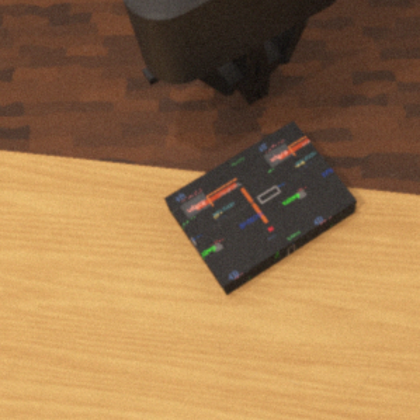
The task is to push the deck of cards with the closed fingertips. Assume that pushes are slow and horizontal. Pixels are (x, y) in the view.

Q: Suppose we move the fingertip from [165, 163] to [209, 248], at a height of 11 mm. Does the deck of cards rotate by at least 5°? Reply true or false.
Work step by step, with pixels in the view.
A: In the view, it goes mostly down.
The center of mass is at [261, 205].
The push's line passes left of the center of mass.
Pushing down, left of the center of mass, turns it counterclockwise.
Answer: true
